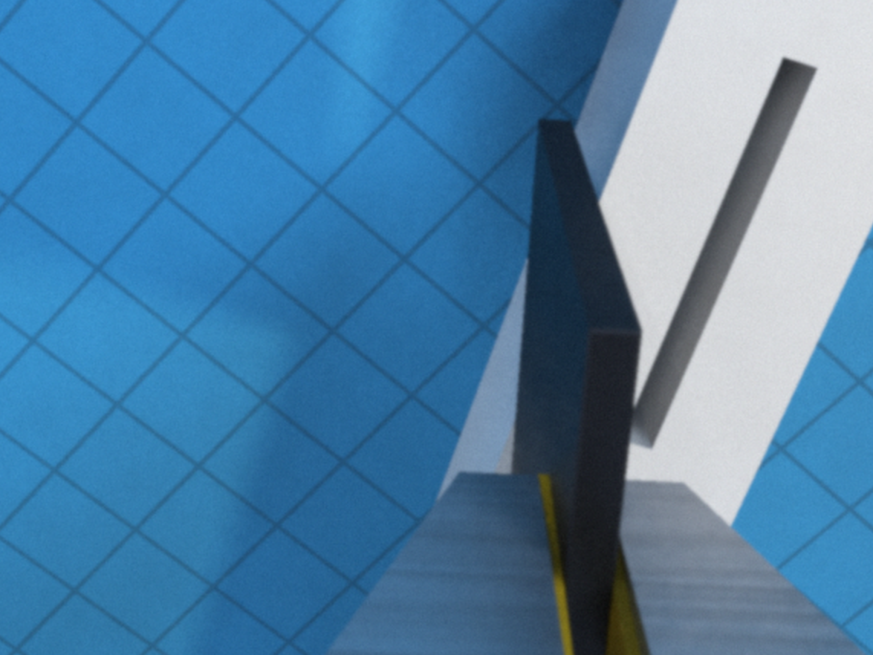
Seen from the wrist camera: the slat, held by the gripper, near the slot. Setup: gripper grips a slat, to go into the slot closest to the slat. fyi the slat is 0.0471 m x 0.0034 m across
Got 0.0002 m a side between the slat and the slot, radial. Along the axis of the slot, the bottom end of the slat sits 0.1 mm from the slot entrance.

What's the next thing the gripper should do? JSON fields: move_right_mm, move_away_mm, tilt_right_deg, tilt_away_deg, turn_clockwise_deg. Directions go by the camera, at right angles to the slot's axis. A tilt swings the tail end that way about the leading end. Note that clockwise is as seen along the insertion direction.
{"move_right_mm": 20.2, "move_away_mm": -0.4, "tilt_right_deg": 0, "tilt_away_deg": 0, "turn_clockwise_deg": 15}

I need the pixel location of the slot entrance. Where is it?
[713, 264]

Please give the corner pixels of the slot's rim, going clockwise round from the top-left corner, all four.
[783, 56], [817, 67], [651, 449], [620, 440]

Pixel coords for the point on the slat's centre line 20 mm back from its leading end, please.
[553, 425]

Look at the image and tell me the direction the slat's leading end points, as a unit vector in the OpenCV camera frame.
[0.01, -0.28, 0.96]

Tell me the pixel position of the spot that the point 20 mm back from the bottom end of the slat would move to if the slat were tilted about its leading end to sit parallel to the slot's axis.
[553, 425]

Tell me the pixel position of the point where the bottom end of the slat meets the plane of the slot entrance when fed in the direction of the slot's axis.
[537, 321]
